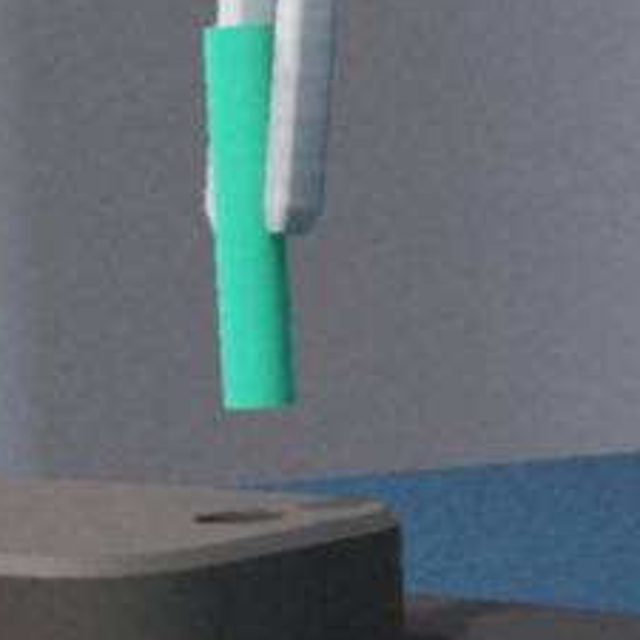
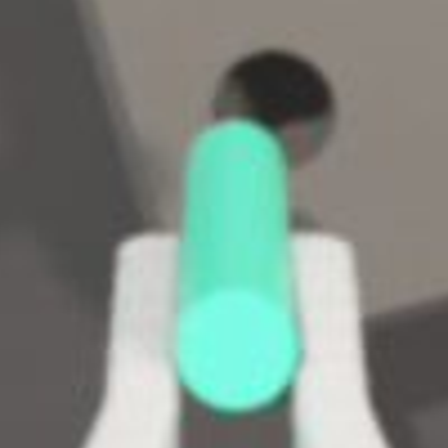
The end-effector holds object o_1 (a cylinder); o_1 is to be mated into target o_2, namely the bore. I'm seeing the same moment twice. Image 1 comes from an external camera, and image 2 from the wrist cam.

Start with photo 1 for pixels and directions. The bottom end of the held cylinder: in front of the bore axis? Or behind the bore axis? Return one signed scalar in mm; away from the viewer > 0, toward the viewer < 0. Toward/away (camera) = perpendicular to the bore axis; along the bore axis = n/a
-1
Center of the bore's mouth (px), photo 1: x=240, y=517
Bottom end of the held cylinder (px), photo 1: x=260, y=404
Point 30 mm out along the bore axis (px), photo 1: x=223, y=149
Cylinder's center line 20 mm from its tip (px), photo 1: x=246, y=156
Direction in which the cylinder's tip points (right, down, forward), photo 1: [0.06, 0.99, 0.14]
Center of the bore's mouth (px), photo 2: x=273, y=111
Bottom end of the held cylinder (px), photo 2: x=235, y=169
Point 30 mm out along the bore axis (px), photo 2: x=273, y=264
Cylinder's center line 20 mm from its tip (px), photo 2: x=235, y=279
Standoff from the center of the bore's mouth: 9 mm
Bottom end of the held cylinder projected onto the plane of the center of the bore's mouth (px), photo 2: x=237, y=127
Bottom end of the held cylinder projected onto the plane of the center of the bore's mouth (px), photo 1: x=265, y=518
